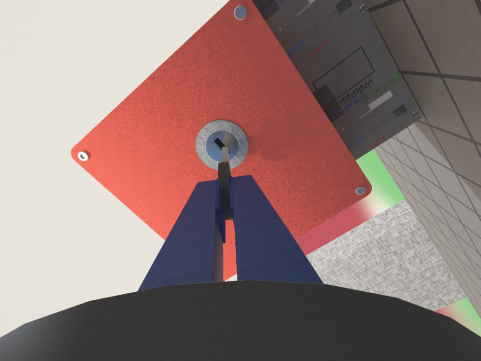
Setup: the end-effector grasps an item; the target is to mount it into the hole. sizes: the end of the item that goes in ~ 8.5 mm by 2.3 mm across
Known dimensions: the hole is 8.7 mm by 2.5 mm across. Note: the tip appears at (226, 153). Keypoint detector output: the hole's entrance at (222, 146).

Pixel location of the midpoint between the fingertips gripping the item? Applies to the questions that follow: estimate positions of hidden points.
(227, 193)
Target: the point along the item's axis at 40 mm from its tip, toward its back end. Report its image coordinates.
(227, 203)
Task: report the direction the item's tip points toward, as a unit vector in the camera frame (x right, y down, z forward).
[-0.04, -0.50, 0.87]
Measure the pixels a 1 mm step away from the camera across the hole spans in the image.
2.1
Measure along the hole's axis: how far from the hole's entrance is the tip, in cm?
0.2 cm
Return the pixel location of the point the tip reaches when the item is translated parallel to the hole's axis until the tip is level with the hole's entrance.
(226, 151)
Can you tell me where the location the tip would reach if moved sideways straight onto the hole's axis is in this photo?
(221, 148)
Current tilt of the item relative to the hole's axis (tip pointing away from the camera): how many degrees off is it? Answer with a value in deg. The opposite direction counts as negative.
-2.4
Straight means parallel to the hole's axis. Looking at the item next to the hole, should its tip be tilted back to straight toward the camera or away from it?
Its tip should be tilted back away from the camera.
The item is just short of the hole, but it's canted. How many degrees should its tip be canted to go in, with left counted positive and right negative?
-2.0°
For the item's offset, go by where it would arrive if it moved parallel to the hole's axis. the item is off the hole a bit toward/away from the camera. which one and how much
away, 2 mm
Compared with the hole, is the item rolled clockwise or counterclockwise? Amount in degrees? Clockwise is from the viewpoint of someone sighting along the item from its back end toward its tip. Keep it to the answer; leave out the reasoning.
Clockwise, 30.1°
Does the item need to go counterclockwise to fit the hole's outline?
Yes
